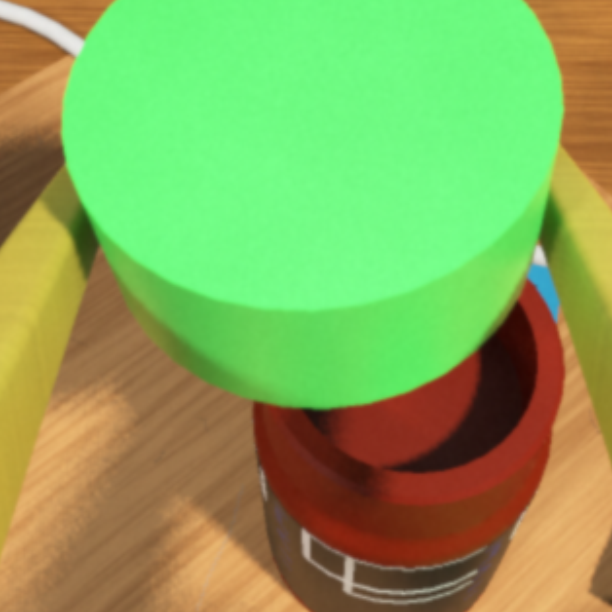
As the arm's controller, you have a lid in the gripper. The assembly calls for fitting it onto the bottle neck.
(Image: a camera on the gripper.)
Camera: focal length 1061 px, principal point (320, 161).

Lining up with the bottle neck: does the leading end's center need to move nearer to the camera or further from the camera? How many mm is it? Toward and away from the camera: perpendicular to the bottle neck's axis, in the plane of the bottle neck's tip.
further, 2.7 mm
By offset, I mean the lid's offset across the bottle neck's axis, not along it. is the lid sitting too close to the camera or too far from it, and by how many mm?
too close to the camera, 2.7 mm
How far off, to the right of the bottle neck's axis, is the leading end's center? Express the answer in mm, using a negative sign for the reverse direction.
-14.9
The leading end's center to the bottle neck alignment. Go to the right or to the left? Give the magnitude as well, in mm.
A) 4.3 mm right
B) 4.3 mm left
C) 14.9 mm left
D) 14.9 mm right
D
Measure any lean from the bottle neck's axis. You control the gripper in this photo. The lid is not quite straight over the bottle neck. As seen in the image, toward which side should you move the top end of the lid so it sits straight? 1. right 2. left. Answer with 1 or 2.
1
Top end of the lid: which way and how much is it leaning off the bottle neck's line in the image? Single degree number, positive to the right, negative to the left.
-3°
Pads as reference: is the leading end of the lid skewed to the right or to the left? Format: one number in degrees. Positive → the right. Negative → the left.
3
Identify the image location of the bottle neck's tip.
(411, 349)
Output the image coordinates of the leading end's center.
(321, 207)
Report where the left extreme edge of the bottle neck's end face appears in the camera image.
(265, 336)
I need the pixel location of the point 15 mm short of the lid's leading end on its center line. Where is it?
(314, 139)
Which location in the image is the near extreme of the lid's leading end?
(297, 408)
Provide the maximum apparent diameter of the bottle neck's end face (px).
297 px
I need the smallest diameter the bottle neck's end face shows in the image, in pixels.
268 px
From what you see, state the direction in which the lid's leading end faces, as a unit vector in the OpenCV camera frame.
[0.06, 0.58, 0.81]
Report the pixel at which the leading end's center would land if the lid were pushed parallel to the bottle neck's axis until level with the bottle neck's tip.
(321, 356)
